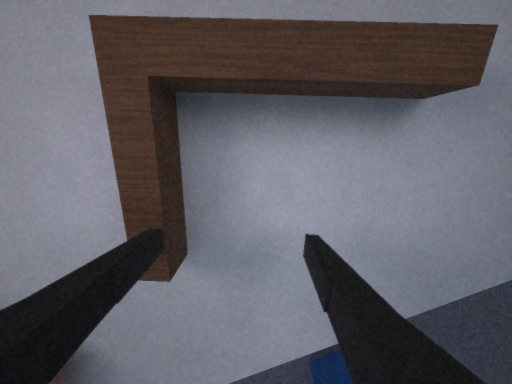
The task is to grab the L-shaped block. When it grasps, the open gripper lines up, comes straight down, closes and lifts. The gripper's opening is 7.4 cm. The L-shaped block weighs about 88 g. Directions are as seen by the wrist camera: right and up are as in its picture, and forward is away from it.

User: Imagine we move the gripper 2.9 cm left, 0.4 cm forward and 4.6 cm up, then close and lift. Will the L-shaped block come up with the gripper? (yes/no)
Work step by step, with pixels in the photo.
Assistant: Open fingertips: (114, 153) and (249, 158)
Their height above the table: 1.2 cm
Way in: clear.
The fingers overlap it by 1.5 cm from their tips.
Width at the pads: 2.0 cm
Once gripped, the pads press on it head-on.
Weight: about 88 g
Center of mass: (227, 118), 4.6 cm horizontally from the middle of where it's gripped
The pads can hold that.
Answer: yes
